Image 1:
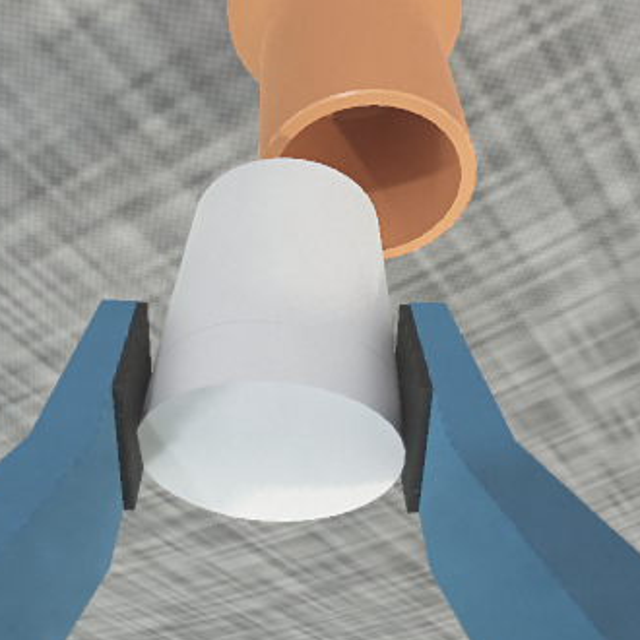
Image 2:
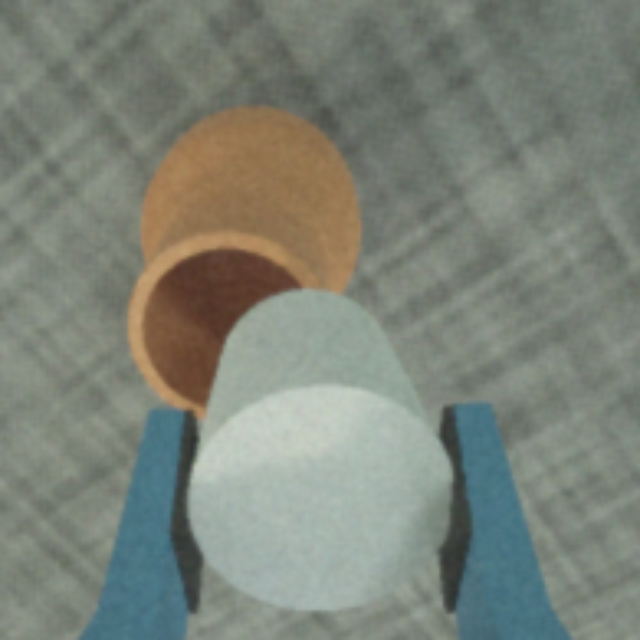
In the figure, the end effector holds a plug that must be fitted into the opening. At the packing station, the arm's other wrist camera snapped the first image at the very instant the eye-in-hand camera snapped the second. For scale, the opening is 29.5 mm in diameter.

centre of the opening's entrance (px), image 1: (368, 183)
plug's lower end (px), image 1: (286, 229)
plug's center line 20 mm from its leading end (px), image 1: (278, 336)
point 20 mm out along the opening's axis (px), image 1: (379, 274)
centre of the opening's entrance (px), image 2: (229, 334)
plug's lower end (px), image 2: (306, 372)
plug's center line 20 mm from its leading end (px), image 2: (312, 432)
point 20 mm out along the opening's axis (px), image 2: (218, 388)
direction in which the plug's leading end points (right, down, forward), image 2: [0.01, -0.49, 0.87]
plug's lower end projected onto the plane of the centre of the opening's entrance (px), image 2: (306, 340)
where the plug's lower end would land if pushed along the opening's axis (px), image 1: (285, 176)

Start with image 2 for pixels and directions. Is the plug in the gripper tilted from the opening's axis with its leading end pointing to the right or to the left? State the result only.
left

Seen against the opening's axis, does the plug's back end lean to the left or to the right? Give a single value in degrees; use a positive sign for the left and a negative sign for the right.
-3

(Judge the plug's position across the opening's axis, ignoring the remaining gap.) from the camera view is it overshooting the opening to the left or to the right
to the right

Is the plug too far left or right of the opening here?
right

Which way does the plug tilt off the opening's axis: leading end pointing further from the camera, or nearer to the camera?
further

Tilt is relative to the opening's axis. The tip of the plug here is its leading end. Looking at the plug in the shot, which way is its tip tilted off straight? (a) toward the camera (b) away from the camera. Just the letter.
b

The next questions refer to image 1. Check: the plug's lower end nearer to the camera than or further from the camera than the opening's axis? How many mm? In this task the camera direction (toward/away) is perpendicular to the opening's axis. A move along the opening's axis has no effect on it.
nearer, 2.6 mm
